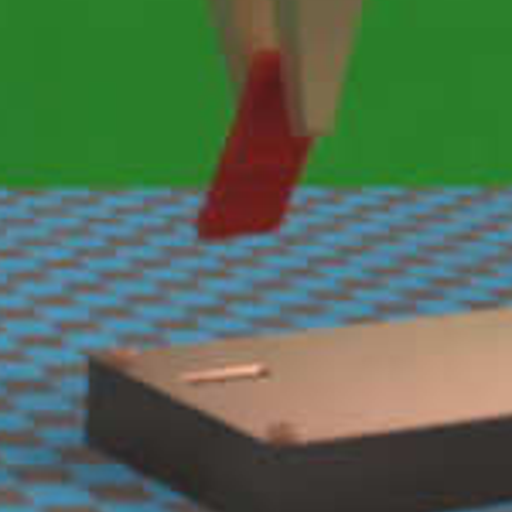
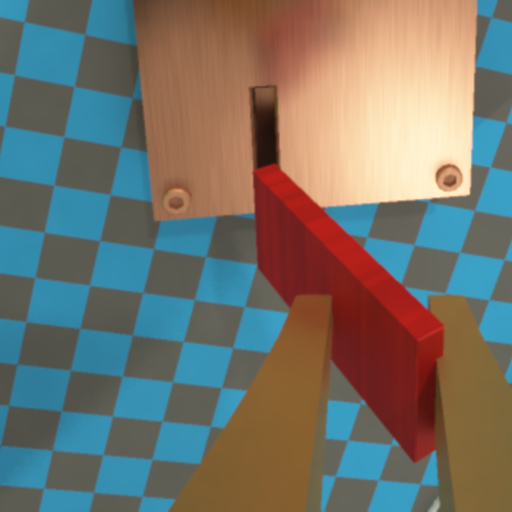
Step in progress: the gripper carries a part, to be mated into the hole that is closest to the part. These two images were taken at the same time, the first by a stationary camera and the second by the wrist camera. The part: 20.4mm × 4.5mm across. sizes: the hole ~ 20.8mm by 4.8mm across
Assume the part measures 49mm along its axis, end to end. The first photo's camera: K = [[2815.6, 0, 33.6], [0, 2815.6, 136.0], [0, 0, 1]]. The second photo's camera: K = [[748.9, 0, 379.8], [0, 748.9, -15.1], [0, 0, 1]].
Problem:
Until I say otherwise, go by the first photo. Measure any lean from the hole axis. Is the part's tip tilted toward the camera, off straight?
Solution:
No.

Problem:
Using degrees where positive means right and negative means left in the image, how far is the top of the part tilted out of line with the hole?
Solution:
13.9°

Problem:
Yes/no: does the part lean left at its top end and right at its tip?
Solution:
no

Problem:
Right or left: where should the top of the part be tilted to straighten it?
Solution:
left
